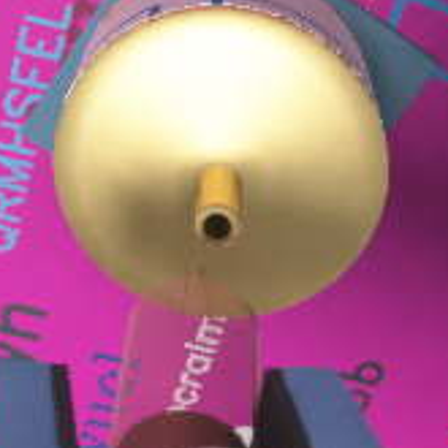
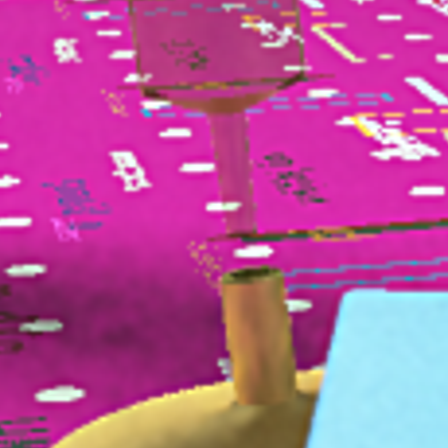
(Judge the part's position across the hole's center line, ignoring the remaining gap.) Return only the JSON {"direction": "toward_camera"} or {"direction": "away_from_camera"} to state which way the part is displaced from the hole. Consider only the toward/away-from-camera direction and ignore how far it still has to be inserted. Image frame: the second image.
{"direction": "toward_camera"}
